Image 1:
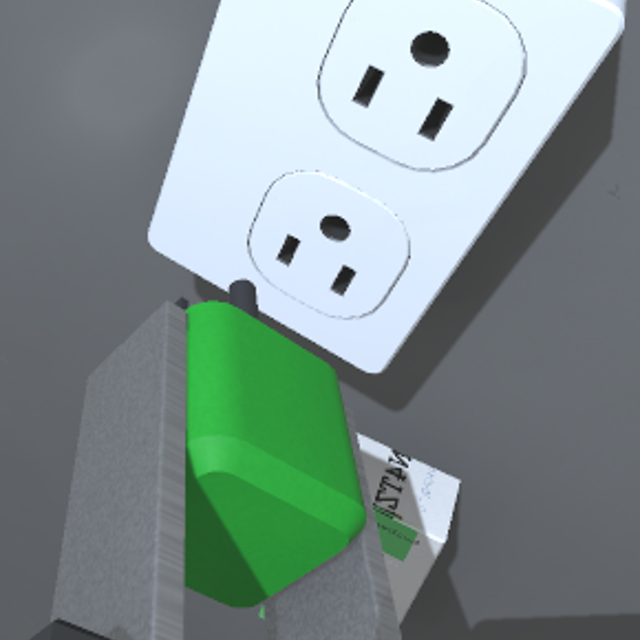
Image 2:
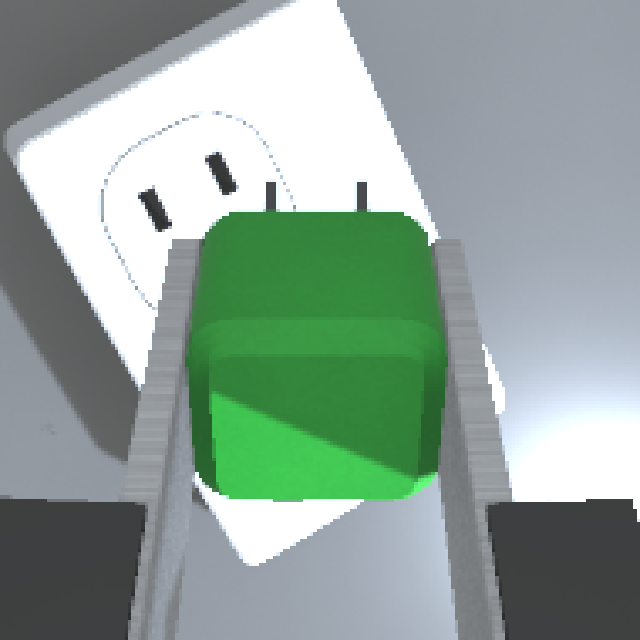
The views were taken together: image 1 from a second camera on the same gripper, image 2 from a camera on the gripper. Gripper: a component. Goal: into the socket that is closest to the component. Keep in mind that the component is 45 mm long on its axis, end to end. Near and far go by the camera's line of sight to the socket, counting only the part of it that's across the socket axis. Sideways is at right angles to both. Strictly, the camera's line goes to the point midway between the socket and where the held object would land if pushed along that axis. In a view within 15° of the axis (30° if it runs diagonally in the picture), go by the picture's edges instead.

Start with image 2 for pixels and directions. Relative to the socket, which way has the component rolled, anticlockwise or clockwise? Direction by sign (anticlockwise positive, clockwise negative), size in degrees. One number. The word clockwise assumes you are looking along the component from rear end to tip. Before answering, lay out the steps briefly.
Across its tip, its midline runs from [268, 229] to [365, 229]
Matched to the socket, that would run from [271, 244] to [362, 213]
So it's rolled about 22° clockwise
Answer: -22
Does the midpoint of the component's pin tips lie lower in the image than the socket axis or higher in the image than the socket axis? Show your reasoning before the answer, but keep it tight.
Tip at [316, 229], socket at [202, 218]
Gap along the axis ≈ 29.1 mm
Pushed straight in, it lands at [256, 191]
Its miss has a component of 22.7 px toward the top of the picture
Scale that way ≈ 5.79 px/mm
Offset = 22.7 / 5.79 = 3.9 mm
Answer: higher
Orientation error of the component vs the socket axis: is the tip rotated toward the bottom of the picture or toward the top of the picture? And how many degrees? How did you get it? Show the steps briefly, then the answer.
Tip at [316, 229]
30 mm back along its center line: [316, 354]
If it were straight, that would be at [401, 283]
The difference has a component of 69.4 px toward the bottom of the picture
At about 7.7 px/mm, that's 69.4 / 7.7 = 9.0 mm
Its rear end leans asin(9.0 / 30) = 17° that way, so its tip points toward the top of the picture
Answer: up, 17°
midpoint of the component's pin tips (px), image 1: [220, 307]
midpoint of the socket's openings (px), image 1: [324, 248]
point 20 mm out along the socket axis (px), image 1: [289, 308]
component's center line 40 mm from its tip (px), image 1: [229, 512]
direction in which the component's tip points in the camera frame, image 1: [0.00, -0.54, 0.84]
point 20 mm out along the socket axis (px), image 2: [235, 246]
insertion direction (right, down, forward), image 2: [-0.35, -0.17, 0.92]
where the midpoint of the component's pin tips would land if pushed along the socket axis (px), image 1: [280, 221]
